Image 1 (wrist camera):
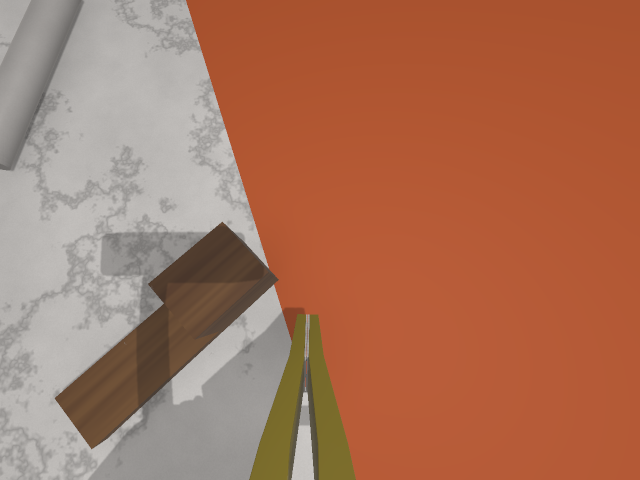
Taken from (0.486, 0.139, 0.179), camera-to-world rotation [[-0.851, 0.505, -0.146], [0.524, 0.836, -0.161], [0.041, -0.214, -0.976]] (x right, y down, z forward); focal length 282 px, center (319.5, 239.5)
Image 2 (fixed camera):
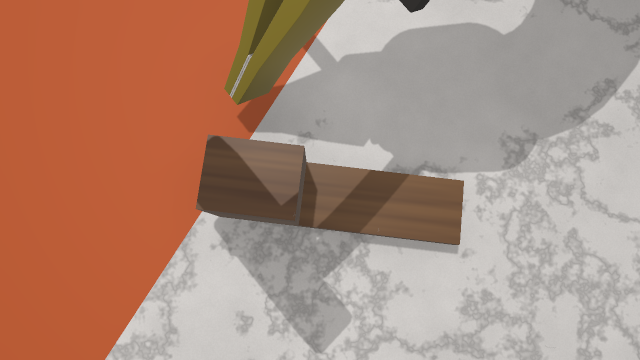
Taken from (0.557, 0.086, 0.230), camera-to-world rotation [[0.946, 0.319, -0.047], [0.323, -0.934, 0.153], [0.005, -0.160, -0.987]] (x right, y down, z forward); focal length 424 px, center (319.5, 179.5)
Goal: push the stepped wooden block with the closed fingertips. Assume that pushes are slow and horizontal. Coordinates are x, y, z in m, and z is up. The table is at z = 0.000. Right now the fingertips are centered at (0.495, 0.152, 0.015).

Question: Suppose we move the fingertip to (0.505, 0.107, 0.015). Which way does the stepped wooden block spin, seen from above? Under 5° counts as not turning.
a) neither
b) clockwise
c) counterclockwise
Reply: c
